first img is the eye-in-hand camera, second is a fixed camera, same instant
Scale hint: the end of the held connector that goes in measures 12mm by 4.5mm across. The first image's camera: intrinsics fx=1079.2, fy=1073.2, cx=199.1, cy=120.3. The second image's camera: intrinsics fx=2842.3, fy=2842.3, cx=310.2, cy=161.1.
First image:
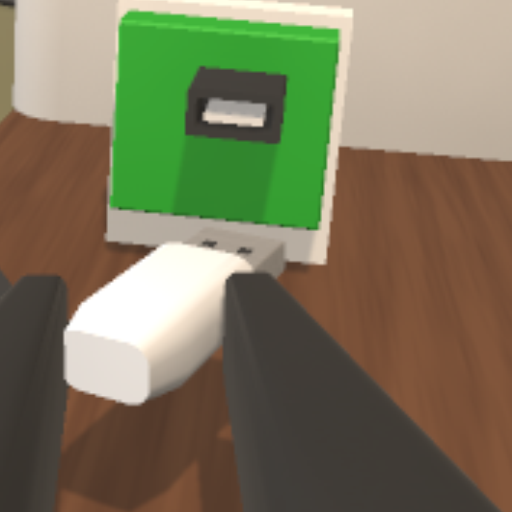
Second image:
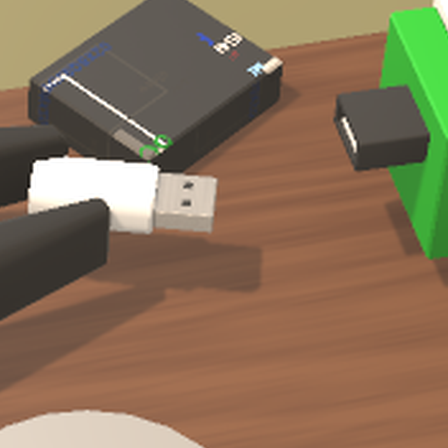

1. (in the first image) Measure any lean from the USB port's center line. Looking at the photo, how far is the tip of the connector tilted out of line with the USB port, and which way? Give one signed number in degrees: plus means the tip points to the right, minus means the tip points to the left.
20°

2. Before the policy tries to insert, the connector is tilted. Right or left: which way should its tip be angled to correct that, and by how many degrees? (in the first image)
Left, 20 degrees

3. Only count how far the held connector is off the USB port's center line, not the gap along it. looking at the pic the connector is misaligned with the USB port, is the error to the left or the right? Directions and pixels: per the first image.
to the right

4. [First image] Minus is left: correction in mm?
-6 mm

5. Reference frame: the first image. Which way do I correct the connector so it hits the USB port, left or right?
left

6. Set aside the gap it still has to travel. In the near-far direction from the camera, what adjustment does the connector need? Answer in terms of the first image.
Move it nearer the camera.

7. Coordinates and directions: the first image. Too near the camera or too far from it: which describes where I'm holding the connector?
Too far from it.

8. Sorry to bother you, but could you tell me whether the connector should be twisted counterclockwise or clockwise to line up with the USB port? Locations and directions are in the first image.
Clockwise
